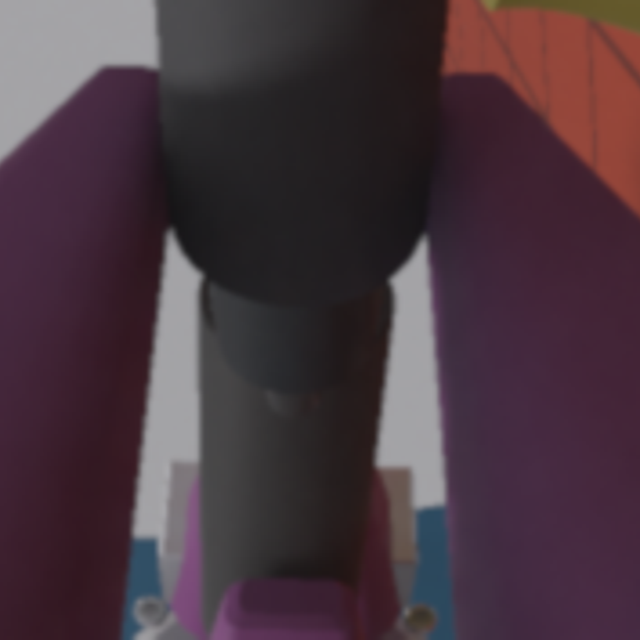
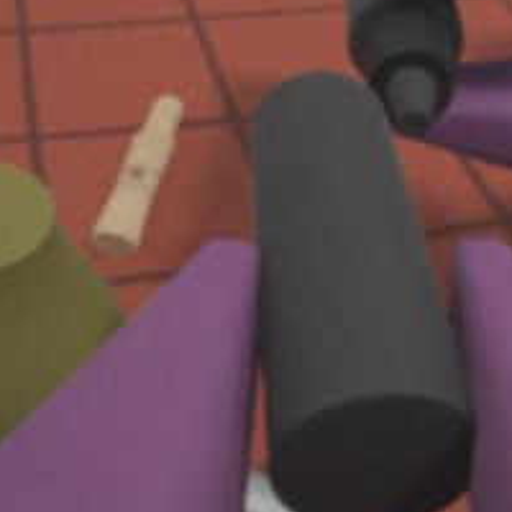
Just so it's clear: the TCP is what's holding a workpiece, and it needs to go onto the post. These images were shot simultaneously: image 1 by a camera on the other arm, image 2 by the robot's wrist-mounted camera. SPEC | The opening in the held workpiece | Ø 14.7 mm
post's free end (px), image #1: (293, 398)
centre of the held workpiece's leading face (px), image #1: (297, 294)
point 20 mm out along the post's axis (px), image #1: (291, 507)
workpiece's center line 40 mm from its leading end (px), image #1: (283, 533)
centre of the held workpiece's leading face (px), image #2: (318, 130)
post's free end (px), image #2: (415, 124)
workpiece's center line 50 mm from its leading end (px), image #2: (366, 403)
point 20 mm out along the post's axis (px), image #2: (425, 212)
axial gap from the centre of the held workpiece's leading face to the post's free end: 1.4 mm
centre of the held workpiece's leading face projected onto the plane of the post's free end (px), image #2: (319, 125)
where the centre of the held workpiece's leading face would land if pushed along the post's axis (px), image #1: (297, 285)
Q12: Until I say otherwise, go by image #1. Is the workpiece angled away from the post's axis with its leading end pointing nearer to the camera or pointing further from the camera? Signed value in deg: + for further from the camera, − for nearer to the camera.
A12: 6
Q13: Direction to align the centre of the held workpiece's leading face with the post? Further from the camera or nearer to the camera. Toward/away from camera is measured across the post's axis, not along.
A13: nearer
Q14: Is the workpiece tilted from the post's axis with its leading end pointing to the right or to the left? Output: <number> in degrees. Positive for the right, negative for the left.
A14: 1
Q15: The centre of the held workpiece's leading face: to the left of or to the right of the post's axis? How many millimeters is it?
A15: right, 0.1 mm
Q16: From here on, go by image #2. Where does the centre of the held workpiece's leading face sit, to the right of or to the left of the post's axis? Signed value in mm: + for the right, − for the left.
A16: -12.8
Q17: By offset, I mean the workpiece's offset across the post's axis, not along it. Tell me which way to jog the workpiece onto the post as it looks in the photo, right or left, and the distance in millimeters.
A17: Right, 12.8 millimeters
